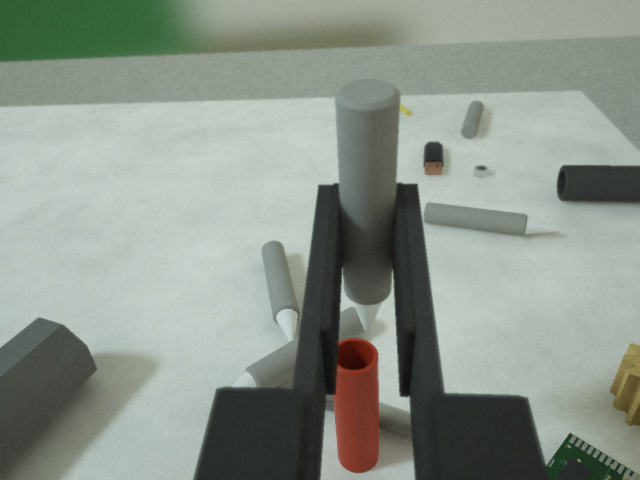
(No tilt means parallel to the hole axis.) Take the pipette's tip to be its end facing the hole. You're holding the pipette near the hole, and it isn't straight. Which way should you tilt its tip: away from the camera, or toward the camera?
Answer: toward
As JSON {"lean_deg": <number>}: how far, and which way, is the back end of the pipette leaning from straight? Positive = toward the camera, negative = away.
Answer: {"lean_deg": 7}
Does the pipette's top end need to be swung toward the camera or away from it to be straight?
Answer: The top end needs to be swung away from the camera.
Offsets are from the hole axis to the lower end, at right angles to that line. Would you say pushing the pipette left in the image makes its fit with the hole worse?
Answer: No
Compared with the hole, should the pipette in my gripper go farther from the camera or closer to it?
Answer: It should go closer to the camera.
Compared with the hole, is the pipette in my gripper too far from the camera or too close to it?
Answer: It's too far from the camera.
